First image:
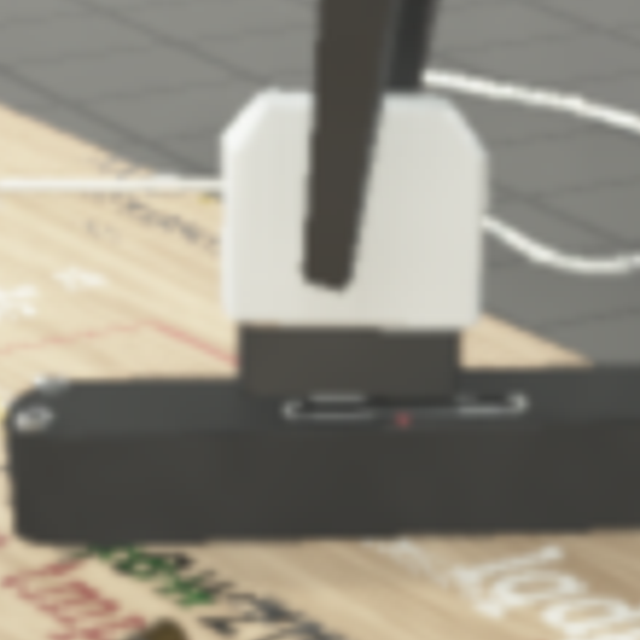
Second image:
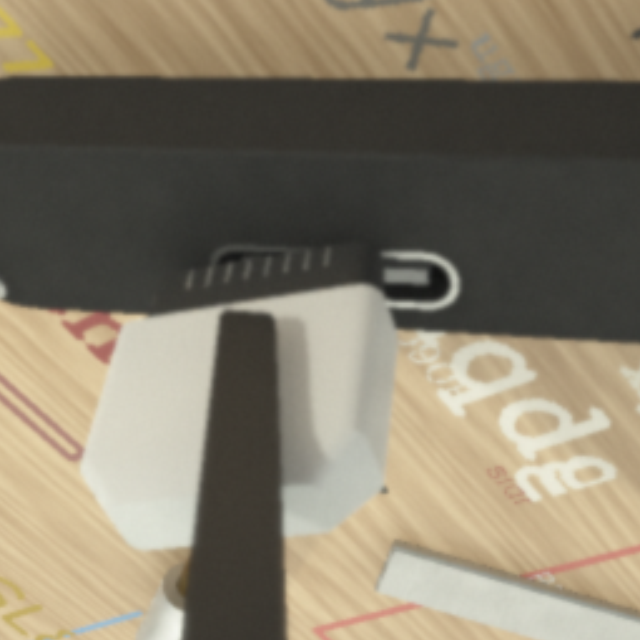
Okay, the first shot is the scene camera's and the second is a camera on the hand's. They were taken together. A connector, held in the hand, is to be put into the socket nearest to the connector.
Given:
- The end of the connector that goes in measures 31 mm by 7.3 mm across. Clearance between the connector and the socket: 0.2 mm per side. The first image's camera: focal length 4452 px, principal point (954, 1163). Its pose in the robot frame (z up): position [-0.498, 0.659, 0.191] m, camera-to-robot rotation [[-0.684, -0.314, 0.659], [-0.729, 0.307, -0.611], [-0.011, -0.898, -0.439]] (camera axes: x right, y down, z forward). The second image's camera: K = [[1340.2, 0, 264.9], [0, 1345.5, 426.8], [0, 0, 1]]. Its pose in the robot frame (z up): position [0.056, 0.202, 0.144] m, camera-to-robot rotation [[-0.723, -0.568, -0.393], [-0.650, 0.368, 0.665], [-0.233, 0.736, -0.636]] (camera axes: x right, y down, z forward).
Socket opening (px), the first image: (405, 406)
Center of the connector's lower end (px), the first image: (348, 390)
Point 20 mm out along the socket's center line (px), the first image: (395, 264)
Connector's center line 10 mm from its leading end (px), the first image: (350, 319)
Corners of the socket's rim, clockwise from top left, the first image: (293, 402), (519, 395), (518, 411), (289, 418)
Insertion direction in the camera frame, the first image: [0.01, 0.90, 0.44]
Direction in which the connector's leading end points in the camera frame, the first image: [-0.09, 0.90, 0.43]
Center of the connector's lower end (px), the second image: (268, 277)
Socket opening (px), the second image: (331, 276)
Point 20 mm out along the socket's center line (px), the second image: (298, 387)
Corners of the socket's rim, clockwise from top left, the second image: (212, 249), (449, 259), (452, 304), (222, 292)
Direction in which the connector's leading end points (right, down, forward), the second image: [0.13, -0.74, 0.66]
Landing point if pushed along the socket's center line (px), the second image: (272, 266)
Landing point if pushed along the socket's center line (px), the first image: (349, 405)

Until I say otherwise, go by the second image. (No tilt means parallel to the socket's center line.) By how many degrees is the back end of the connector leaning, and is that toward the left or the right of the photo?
5°, toward the right.

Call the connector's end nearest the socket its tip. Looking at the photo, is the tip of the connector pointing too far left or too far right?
It's pointing too far left.

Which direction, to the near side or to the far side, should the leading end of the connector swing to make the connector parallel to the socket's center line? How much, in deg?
Near side, 2°

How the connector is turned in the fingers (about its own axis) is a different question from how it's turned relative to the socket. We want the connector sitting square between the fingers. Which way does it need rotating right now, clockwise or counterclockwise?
It needs rotating clockwise, by 24°.

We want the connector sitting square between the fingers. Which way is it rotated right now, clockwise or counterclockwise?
Right now it's rotated counterclockwise, by 24°.

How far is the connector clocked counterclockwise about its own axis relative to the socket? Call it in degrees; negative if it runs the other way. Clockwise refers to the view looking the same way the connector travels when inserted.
10

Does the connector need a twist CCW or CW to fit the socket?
It needs a 10° twist CW.
